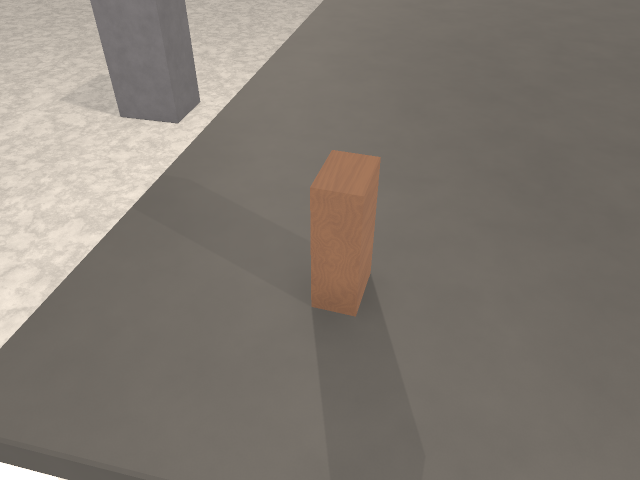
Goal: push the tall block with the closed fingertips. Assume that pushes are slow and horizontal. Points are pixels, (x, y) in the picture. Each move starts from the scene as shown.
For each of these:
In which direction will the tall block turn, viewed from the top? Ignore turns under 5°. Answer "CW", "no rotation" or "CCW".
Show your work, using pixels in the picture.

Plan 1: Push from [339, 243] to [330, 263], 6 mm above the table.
Center of mass: [344, 235]
Looking along the push, its line passes 14 mm right of the center of mass.
Pushing on the right turns it counterclockwise.
Answer: CCW

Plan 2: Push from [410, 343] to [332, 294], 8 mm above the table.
Center of mass: [344, 235]
Looking along the push, its line passes 15 mm left of the center of mass.
Pushing on the left turns it clockwise.
Answer: CW

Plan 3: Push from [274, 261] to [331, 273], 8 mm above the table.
Center of mass: [344, 235]
Looking along the push, its line passes 6 mm left of the center of mass.
Pushing on the left turns it clockwise.
Answer: CW

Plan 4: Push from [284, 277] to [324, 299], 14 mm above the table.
Center of mass: [344, 235]
Looking along the push, its line passes 27 mm right of the center of mass.
Pushing on the right turns it counterclockwise.
Answer: CCW

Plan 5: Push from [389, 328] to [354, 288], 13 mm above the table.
Center of mass: [344, 235]
Looking along the push, its line passes 1 mm right of the center of mass.
The fingertip meets that side 44° from head-on, so it slides along it, and the force ends up left of the center of mass.
That turns it clockwise.
Answer: CW
